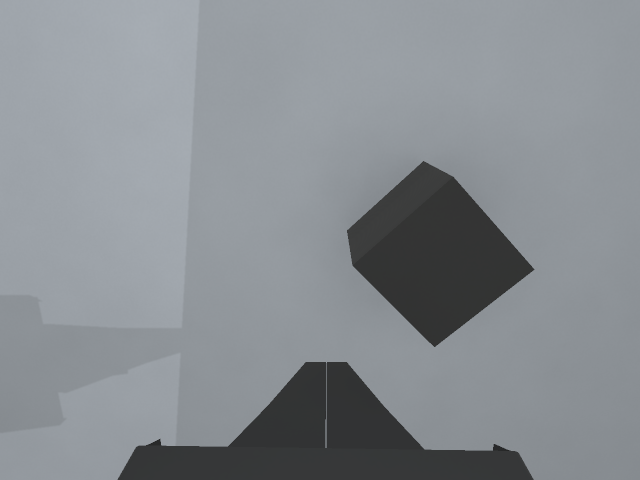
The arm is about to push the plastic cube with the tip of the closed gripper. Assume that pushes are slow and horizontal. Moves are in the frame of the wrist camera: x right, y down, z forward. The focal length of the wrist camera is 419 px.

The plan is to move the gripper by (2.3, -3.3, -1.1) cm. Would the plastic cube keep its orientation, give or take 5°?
No.
